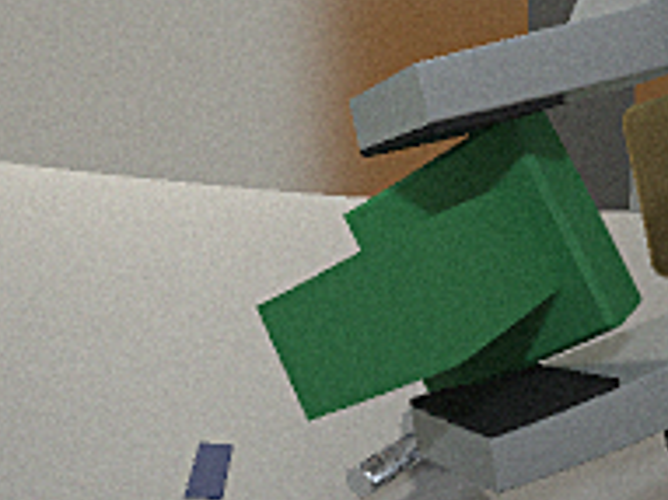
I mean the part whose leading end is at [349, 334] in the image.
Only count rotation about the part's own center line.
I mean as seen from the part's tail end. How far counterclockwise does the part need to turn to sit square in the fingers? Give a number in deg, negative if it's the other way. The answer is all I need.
16
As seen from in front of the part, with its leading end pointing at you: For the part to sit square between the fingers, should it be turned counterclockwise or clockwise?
clockwise
